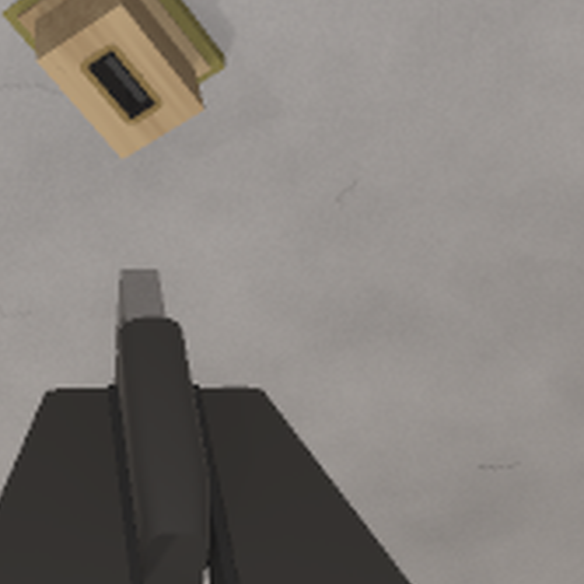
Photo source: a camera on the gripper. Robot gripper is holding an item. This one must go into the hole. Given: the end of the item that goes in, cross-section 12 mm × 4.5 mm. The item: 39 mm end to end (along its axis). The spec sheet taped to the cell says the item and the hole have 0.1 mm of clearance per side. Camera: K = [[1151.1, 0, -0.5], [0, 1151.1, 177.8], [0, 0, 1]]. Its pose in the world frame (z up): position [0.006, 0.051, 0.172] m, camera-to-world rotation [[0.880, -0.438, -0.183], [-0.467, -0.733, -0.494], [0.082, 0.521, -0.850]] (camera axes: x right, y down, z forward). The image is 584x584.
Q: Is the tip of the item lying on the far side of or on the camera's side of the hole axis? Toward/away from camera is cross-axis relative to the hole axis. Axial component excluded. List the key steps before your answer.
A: Leading end at [136, 305], hole at [121, 85]
Gap along the axis ≈ 47.4 mm
Pushed straight in, it lands at [109, 100]
Its miss has a component of 13.4 px away from the camera
Scale that way ≈ 5.49 px/mm
Offset = 13.4 / 5.49 = 2.4 mm
So: far side
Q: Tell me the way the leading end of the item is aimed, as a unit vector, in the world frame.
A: [0.11, 0.02, -0.99]
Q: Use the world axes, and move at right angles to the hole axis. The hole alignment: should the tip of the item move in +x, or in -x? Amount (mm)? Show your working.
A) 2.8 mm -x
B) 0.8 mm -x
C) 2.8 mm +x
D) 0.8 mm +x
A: Move right ≈ 2.2 mm, along [0.95, -0.30, 0.10]
Move away from the camera ≈ -2.4 mm, along [-0.30, -0.95, -0.05]
x: 2.2 × 0.95 + -2.4 × -0.3 = 2.8 mm
So: C
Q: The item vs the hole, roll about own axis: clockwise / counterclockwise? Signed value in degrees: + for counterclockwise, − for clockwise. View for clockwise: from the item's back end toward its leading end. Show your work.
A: Across its leading end, its midline runs from [117, 304] to [154, 305]
Matched to the hole, that would run from [120, 313] to [151, 296]
So it's rolled about 38° clockwise
So: -38
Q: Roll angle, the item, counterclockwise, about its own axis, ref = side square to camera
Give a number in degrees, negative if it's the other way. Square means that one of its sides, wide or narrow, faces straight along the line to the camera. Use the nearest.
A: -9
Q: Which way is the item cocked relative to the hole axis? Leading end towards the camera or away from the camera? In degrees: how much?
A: 0°
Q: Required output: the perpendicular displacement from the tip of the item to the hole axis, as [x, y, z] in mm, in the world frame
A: [2.8, 1.6, 0.4]
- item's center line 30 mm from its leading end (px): [162, 503]
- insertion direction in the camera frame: [0.01, -0.58, 0.81]
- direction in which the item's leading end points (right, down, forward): [0.01, -0.58, 0.81]
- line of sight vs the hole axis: 31°
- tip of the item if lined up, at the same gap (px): [152, 287]
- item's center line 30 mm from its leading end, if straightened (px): [162, 504]
